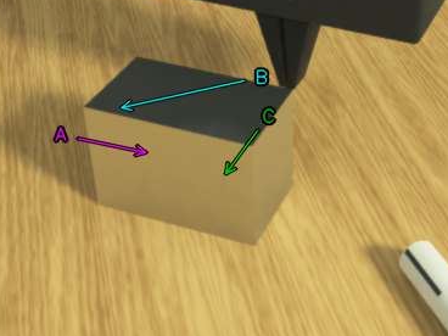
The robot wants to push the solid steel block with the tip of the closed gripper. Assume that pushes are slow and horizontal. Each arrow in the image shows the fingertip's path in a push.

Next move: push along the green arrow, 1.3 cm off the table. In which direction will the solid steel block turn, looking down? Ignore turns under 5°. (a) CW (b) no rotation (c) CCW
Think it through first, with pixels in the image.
The push goes from (257, 130) to (225, 173).
In the image, it goes mostly down.
The center of mass is at (194, 148). Projected to the push's height, it's at (195, 172).
The push's line passes right of the center of mass.
Pushing down, right of the center of mass, turns it clockwise.
Answer: a
